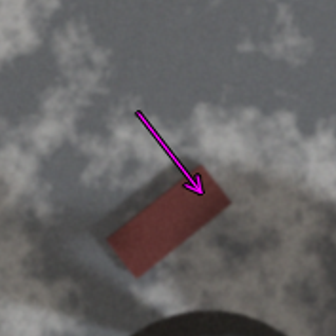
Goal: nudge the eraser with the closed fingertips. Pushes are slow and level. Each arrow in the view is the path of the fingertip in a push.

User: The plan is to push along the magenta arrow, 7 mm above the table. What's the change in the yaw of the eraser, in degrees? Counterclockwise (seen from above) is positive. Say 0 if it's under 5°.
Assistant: -23

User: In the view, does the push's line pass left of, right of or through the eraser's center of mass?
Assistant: Right of it

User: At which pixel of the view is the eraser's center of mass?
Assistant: (168, 220)

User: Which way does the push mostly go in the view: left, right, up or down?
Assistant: down
